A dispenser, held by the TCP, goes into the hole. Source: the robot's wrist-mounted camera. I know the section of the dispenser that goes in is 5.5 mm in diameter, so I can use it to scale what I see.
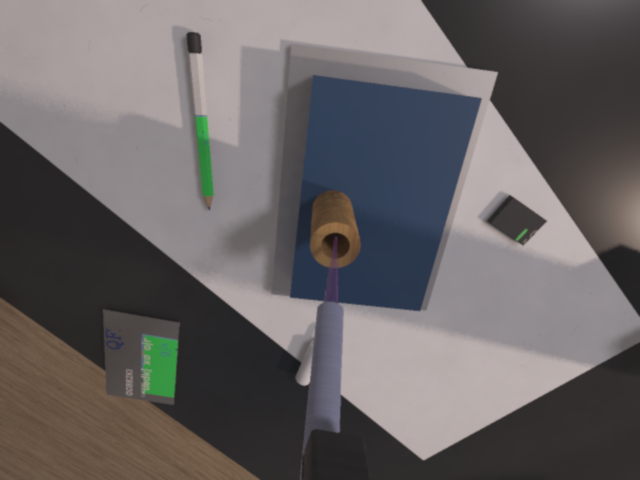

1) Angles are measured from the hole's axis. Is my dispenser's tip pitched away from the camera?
No.
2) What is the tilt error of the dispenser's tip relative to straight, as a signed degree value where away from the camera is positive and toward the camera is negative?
-20.4°
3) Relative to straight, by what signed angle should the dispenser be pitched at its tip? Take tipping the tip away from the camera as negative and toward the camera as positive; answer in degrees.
-20.4°
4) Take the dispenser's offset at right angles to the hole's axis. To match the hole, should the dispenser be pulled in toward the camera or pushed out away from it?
Pushed out
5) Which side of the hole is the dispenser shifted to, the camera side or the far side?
The camera side, 4.2 mm.
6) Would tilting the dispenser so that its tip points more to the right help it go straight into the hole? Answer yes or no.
no
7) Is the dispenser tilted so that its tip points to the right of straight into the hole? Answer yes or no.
yes
